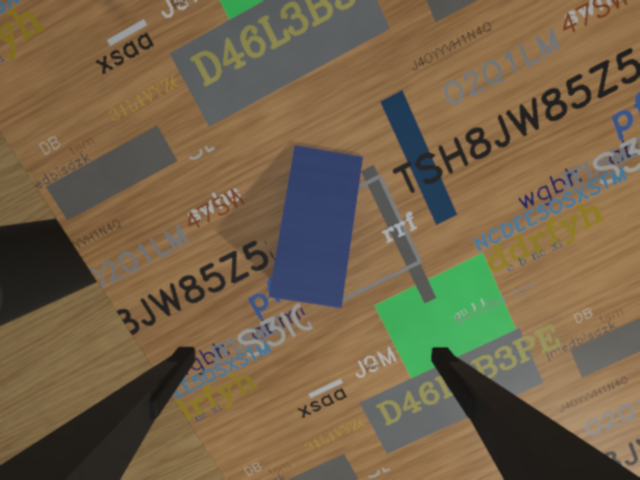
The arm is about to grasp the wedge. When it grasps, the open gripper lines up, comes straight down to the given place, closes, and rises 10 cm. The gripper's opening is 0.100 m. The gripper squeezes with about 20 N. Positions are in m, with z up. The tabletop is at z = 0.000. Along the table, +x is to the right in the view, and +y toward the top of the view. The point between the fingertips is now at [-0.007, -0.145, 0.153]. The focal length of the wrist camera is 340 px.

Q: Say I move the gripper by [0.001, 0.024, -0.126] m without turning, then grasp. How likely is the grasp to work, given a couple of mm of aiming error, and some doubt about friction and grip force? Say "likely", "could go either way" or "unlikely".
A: unlikely

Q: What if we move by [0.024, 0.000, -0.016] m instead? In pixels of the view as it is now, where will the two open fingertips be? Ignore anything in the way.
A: [259, 336] and [470, 337]

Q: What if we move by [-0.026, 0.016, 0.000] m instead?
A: [129, 317] and [370, 318]

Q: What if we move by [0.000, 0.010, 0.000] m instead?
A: [194, 331] and [432, 331]
